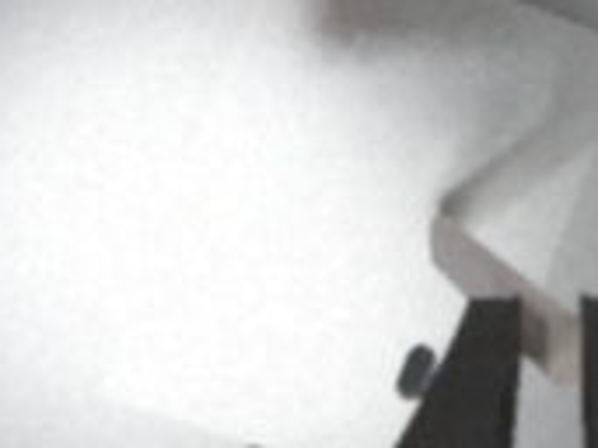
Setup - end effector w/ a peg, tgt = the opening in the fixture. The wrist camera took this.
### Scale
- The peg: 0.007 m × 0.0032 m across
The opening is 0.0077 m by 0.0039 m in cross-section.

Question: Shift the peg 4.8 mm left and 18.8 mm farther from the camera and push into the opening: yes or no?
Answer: No. Tilt the peg's back end 10° left and 3° farther from the camera, pivoting on its tip. Roll it 23° clockwise, as seen from its back end. Then make that move, and slide it straight in.
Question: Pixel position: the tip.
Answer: [441, 242]
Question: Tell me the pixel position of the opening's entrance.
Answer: [415, 372]
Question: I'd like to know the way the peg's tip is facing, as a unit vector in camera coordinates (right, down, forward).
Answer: [-0.28, -0.03, 0.96]
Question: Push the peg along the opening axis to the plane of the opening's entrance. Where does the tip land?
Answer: [439, 231]
